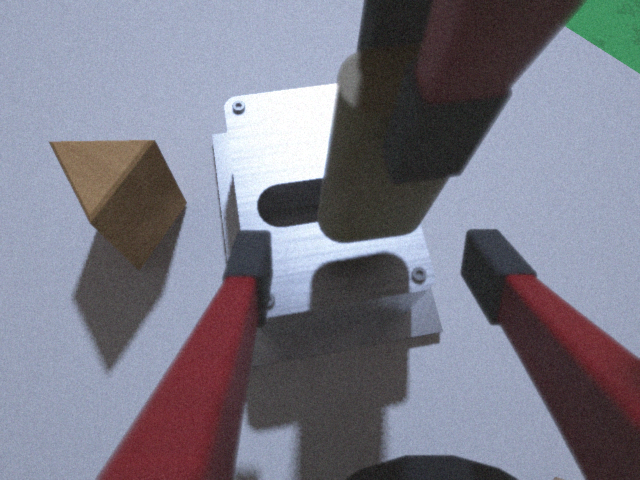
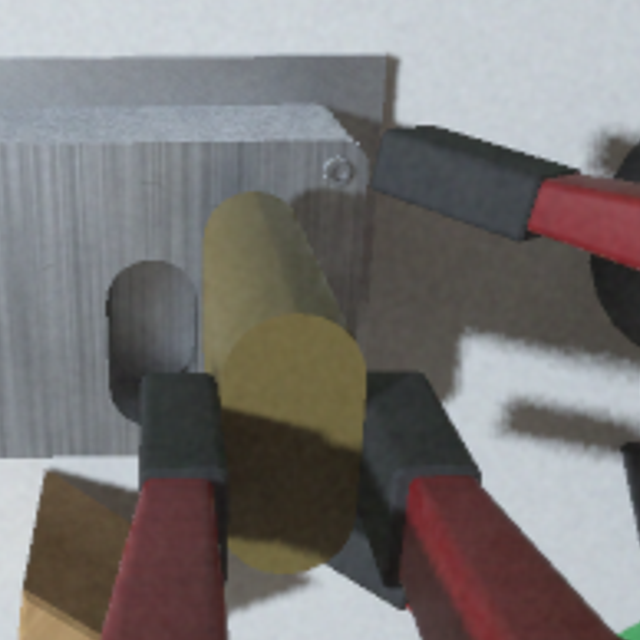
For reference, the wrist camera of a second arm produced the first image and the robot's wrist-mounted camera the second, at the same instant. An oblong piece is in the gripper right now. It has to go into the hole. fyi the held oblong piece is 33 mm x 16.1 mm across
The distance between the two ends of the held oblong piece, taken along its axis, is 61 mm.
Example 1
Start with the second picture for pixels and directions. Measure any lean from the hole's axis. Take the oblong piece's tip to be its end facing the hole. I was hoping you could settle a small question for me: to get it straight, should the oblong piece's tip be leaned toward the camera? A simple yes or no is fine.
Yes
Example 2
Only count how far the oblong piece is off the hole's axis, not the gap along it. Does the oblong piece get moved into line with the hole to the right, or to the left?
left
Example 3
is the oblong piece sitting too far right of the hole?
yes
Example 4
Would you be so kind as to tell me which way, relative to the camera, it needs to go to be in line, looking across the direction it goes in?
Away from the camera
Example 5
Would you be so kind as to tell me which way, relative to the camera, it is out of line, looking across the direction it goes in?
Toward the camera
